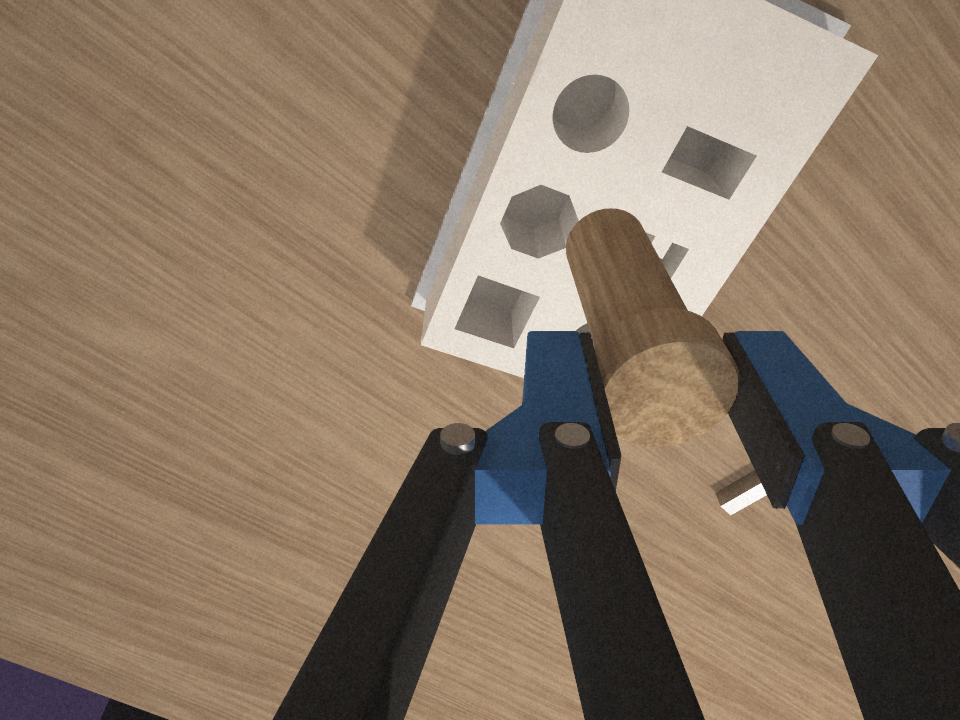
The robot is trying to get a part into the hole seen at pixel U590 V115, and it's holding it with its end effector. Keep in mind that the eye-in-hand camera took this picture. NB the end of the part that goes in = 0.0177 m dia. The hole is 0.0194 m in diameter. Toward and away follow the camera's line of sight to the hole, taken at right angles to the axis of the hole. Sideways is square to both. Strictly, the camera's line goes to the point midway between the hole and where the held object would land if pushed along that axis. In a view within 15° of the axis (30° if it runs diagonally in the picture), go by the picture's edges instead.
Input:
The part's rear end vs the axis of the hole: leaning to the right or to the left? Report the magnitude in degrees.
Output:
1° right
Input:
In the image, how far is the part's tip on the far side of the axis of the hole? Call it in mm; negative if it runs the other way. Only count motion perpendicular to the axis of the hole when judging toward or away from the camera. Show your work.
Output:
Tip at (605, 245), hole at (590, 115)
Gap along the axis ≈ 38.3 mm
Pushed straight in, it lands at (583, 183)
Its miss has a component of 58.3 px further from the camera
Scale that way ≈ 3.68 px/mm
Offset = 58.3 / 3.68 = 15.8 mm
Answer: 15.8
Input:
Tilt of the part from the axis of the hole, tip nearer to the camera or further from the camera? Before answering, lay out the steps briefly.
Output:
If it were straight, the part would be seen about 27° from end-on
It's seen about 30° from end-on
Its rear end leans 30 - 27 = 3° further from the camera, so its tip points nearer to the camera
Answer: Nearer
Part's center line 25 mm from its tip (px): (630, 305)
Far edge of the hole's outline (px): (604, 148)
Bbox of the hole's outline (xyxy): [552, 74, 629, 152]
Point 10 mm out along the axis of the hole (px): (596, 126)
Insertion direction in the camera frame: [0.00, -0.57, 0.82]
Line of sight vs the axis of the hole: 18°
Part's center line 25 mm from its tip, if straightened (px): (625, 302)
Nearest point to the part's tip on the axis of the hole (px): (616, 166)
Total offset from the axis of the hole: 18.0 mm
